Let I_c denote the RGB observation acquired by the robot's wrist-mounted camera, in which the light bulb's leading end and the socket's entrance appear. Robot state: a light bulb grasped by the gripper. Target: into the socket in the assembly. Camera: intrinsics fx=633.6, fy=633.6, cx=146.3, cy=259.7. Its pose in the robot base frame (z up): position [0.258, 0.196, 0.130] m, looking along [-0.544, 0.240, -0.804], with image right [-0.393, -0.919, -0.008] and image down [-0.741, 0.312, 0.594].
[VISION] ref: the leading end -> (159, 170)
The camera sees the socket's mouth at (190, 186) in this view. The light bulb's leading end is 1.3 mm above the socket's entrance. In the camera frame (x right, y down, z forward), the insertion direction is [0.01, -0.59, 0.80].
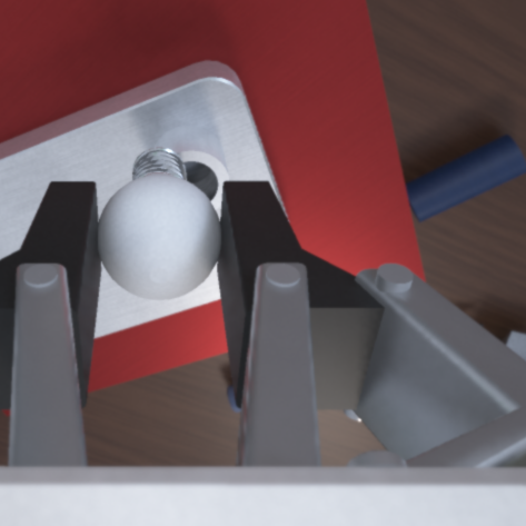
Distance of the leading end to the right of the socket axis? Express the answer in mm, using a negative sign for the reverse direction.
-6.7
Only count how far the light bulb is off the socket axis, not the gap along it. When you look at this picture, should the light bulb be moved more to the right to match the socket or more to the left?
right
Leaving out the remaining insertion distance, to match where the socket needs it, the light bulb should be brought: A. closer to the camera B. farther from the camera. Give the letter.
B
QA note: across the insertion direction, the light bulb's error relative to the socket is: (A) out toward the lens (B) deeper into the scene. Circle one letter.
A
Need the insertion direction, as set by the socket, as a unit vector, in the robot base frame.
[0.00, 0.00, -1.00]
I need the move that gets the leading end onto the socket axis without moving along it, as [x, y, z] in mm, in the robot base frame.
[-7.1, -4.7, 0.0]
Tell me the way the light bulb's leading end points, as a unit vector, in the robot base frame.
[0.00, -0.01, -1.00]
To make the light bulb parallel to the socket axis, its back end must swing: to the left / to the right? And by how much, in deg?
0°
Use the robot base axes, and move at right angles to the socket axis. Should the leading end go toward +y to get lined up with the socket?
No
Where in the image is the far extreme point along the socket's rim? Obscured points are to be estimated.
(191, 209)
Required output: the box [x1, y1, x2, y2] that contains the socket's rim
[162, 161, 218, 209]
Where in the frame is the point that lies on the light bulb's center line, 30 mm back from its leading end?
(159, 249)
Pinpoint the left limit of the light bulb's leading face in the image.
(133, 172)
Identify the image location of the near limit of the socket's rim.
(189, 161)
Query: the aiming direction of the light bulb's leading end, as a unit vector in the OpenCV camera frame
[0.02, -0.59, 0.80]
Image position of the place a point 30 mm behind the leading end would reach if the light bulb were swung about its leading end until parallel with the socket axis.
(160, 249)
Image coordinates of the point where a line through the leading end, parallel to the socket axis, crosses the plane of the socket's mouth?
(159, 167)
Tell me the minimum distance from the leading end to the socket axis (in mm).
8.5 mm
